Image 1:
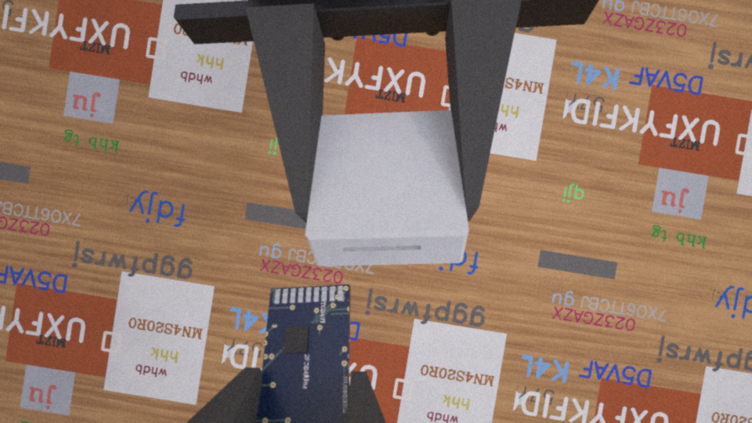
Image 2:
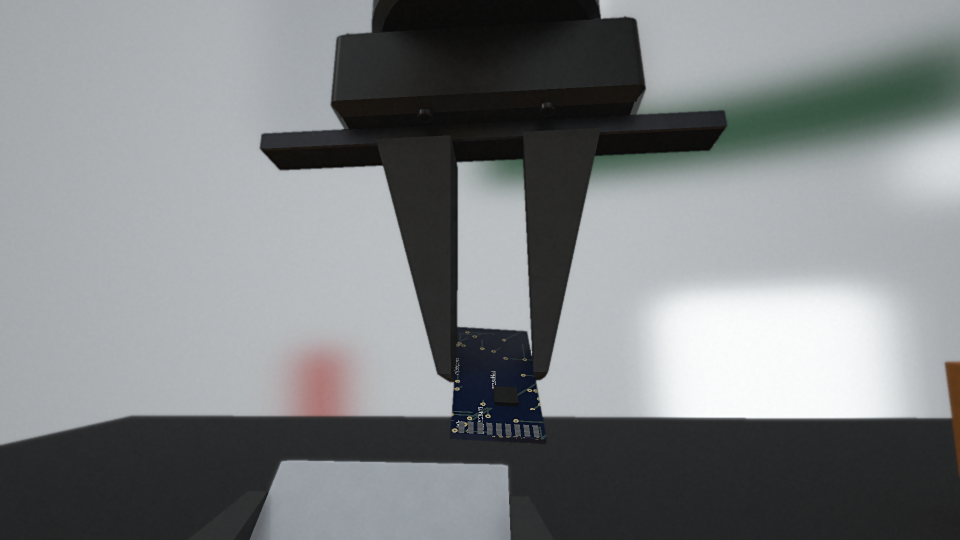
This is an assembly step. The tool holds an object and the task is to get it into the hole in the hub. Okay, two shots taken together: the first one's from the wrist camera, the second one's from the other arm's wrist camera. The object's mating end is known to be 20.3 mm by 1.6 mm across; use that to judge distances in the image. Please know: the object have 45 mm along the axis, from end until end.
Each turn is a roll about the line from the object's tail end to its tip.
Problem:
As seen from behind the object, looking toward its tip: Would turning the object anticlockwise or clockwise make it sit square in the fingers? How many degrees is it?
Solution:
clockwise, 7.5 degrees

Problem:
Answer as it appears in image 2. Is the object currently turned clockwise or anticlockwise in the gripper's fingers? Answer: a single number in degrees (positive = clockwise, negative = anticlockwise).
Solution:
7.5

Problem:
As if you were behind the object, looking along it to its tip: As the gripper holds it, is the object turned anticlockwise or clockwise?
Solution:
anticlockwise
